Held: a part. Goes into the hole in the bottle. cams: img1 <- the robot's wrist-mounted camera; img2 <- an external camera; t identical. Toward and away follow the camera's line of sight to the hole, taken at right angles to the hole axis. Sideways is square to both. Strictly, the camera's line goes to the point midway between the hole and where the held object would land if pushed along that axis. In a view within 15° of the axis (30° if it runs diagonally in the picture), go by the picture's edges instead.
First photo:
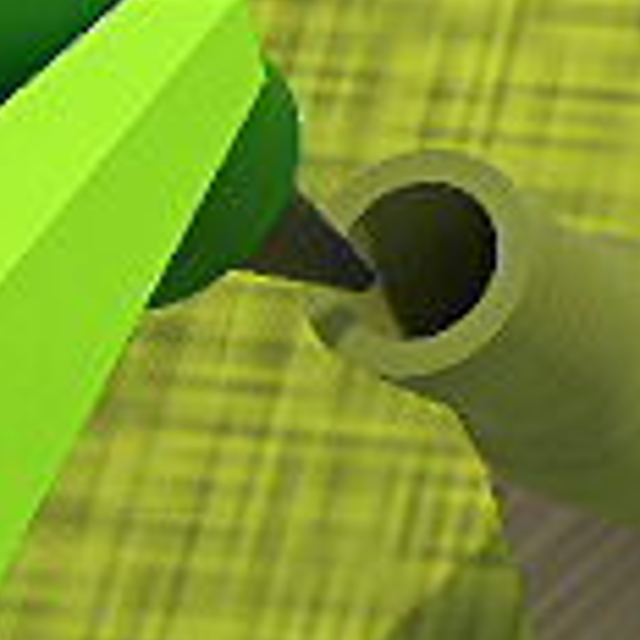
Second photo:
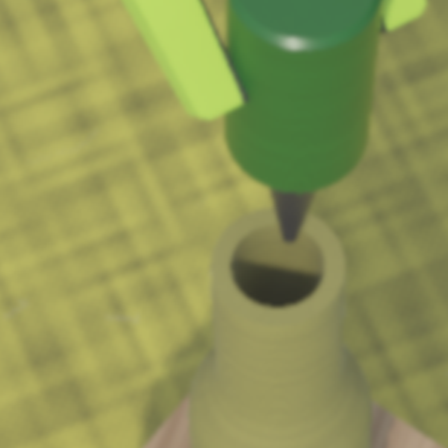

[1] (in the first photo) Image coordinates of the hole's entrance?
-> [416, 260]
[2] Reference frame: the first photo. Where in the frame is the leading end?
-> [361, 279]
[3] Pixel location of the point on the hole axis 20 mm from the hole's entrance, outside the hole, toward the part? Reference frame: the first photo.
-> [313, 197]
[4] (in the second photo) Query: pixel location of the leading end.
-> [289, 236]
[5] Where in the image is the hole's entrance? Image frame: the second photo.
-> [277, 266]
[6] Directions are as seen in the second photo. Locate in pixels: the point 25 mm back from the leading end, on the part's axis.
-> [294, 153]
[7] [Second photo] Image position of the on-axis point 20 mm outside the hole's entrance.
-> [276, 201]
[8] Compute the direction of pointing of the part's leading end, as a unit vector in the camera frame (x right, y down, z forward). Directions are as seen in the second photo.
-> [-0.01, 0.43, 0.90]
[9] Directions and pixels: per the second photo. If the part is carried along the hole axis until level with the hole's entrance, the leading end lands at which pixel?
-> [289, 244]
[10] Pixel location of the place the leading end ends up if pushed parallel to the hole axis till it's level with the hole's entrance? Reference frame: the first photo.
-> [374, 286]
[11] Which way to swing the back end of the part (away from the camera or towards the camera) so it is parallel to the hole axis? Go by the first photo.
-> towards
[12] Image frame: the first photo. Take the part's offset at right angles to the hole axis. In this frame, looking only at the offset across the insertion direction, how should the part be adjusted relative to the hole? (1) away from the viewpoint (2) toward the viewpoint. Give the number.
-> 2
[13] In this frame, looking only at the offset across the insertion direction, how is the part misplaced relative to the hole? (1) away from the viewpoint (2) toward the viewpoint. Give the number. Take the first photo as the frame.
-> 1
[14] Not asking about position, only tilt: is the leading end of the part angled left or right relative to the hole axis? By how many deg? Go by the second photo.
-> 2° left
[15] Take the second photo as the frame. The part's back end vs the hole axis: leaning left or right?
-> right
